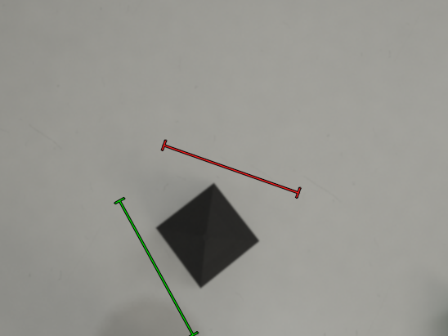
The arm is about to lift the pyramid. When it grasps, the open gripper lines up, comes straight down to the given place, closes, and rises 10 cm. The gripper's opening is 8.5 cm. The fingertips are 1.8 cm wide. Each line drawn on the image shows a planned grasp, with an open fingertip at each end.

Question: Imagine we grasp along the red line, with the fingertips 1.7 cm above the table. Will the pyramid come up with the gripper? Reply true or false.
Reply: false
